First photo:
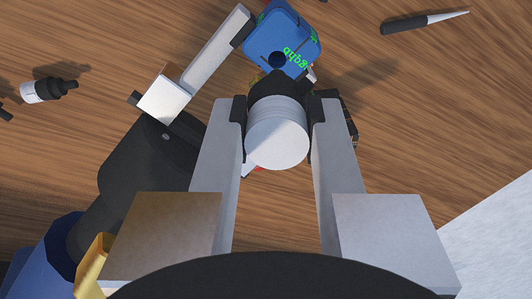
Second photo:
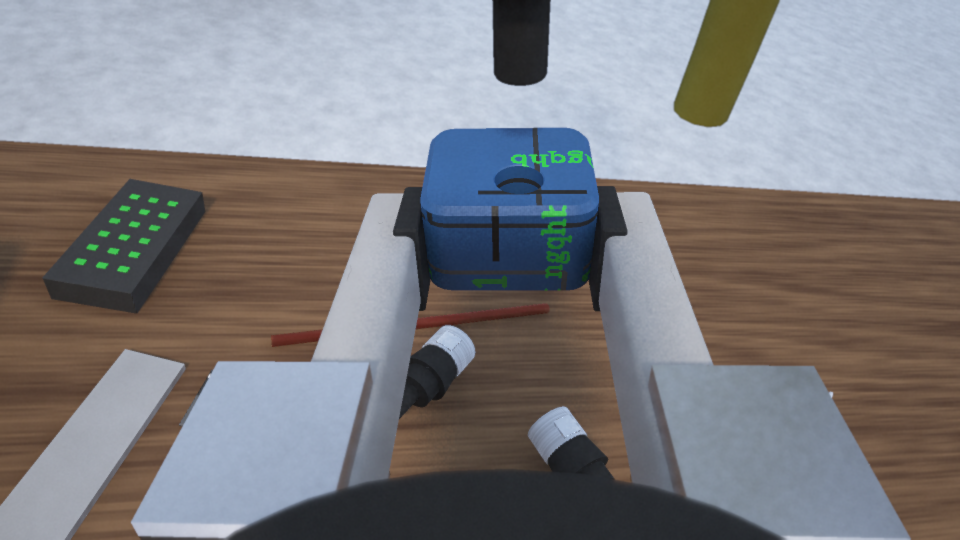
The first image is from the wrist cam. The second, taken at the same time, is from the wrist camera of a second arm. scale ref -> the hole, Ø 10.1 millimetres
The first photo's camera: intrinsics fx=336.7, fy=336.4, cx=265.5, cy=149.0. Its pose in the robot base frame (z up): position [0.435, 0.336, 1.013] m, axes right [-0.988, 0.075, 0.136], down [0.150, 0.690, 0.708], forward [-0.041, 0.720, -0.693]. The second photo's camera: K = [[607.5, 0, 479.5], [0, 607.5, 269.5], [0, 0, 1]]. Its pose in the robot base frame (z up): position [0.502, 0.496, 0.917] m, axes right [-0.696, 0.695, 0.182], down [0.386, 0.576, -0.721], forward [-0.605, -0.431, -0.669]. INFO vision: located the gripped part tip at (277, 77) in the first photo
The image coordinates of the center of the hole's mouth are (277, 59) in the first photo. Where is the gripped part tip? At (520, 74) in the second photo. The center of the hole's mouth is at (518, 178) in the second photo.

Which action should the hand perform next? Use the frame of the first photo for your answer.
It's lined up and straight, so slide it straight in.
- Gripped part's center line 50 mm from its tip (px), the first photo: (276, 135)
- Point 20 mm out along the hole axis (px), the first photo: (277, 75)
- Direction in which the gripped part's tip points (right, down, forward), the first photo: [0.03, -0.61, 0.79]
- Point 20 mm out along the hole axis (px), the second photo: (520, 87)
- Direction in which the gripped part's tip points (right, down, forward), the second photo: [0.03, 0.73, 0.68]
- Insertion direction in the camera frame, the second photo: [0.03, 0.73, 0.68]
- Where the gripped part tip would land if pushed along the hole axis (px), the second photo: (518, 178)
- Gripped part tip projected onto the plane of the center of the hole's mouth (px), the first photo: (277, 59)
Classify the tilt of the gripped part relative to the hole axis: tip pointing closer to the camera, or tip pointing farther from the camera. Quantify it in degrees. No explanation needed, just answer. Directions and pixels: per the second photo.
0 degrees
